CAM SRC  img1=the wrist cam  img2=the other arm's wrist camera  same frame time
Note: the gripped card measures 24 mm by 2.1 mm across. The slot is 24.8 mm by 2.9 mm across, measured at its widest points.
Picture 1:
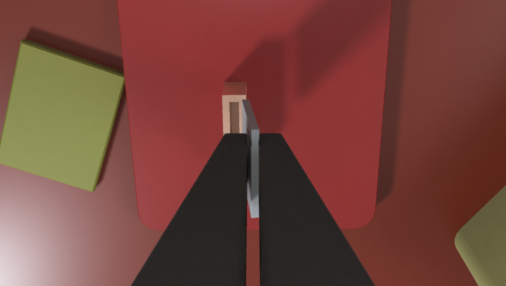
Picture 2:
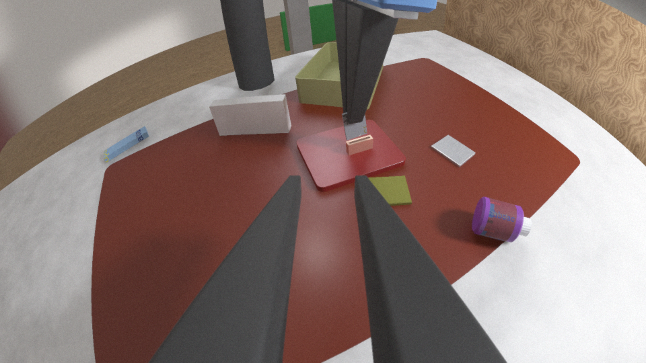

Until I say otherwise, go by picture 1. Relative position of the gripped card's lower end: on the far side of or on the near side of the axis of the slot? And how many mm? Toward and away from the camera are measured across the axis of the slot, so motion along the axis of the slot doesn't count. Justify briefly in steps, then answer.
Picture 1: leading end at (245, 137), slot at (235, 139)
Picture 2: leading end at (356, 136), slot at (359, 140)
Let g be the gap along the axis, d the offset away from picture 1's camera, and s the offset to the right in picture 1
s ≈ 3.2 mm
In picture 1 it looks -0.9 mm out along the axis: 0.38 g + 0.93 d - 0.02 s = -0.9
In picture 2 it looks 3.7 mm out along the axis: 0.78 g + 0.23 d + 0.58 s = 3.7
Solving: g = 3.0 mm, d = -2.1 mm
So: Near side, 2.1 mm

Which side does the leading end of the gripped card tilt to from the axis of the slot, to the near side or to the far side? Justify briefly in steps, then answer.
Leading end at (245, 137)
30 mm back along its center line: (254, 172)
If it were straight, that would be at (244, 180)
The difference has a component of 8.7 px to the near side
At about 3.49 px/mm, that's 8.7 / 3.49 = 2.5 mm
Its rear end leans asin(2.5 / 30) = 5° that way, so its leading end points to the far side
So: Far side

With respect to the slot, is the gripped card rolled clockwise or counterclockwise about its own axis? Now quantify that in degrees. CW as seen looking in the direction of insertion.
Clockwise, 1 deg

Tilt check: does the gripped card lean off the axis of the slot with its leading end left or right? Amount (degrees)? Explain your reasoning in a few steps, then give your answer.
Leading end at (245, 137)
30 mm back along its center line: (254, 172)
If it were straight, that would be at (244, 180)
The difference has a component of 9.8 px right
At about 3.88 px/mm, that's 9.8 / 3.88 = 2.5 mm
Its rear end leans asin(2.5 / 30) = 5° that way, so its leading end points left
So: Left, 5 deg

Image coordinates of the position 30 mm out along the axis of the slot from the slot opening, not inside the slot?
(231, 182)

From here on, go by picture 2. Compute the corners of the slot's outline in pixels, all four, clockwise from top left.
(348, 142), (369, 136), (370, 137), (349, 143)

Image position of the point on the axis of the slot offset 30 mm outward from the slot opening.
(359, 116)

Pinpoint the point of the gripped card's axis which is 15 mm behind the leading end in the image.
(355, 124)

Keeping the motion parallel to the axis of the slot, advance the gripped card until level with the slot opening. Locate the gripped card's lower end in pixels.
(356, 138)

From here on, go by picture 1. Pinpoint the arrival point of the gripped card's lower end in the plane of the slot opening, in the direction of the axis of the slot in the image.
(245, 133)
